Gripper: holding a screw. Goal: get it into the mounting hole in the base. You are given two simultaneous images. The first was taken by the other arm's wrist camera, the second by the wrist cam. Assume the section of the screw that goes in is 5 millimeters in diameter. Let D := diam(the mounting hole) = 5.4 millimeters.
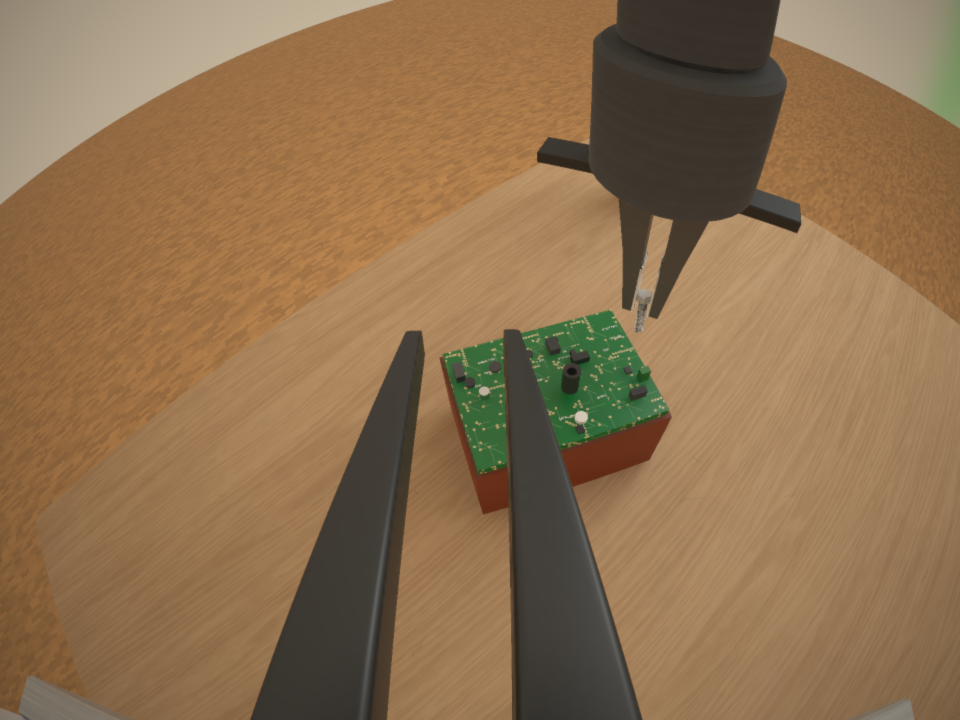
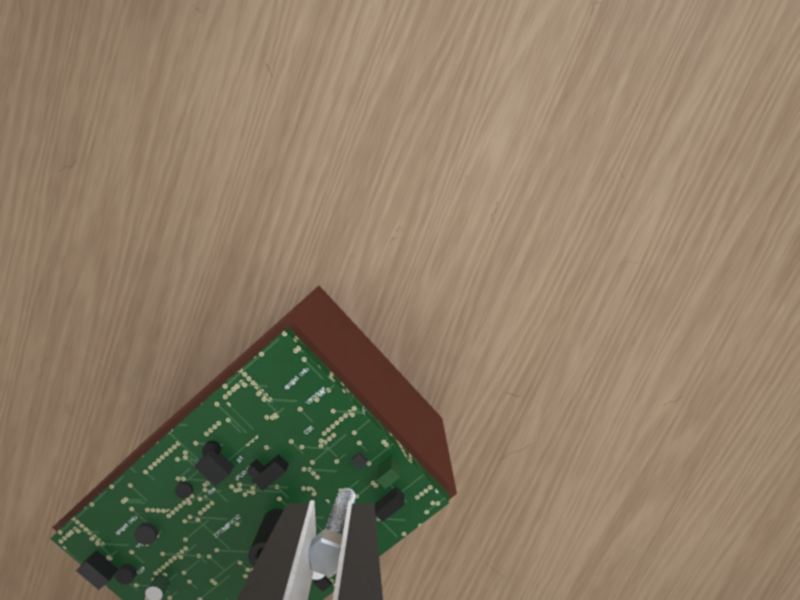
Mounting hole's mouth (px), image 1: (572, 370)
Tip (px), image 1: (638, 330)
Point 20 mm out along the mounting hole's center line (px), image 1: (575, 347)
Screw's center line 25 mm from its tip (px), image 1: (644, 294)
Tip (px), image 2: (346, 496)
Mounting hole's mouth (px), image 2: (264, 557)
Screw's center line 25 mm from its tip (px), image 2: (326, 555)
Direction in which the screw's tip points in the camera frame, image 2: [0.06, -0.10, 0.99]
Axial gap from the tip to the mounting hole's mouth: 13.6 mm
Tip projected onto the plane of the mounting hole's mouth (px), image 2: (351, 468)
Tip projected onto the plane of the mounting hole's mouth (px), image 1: (633, 345)

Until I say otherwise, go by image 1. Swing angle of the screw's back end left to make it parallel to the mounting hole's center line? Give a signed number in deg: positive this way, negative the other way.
-3

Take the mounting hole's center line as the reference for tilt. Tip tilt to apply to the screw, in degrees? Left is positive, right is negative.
+3°

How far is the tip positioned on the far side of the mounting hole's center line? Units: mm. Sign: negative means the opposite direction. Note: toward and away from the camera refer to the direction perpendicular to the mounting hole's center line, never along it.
27.0

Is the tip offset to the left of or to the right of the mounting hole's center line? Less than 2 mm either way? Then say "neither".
Right

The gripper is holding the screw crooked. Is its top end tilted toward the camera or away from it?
away

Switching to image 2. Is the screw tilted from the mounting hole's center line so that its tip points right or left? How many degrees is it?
Right, 5 deg

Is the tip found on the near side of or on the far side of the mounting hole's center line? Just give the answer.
Near side
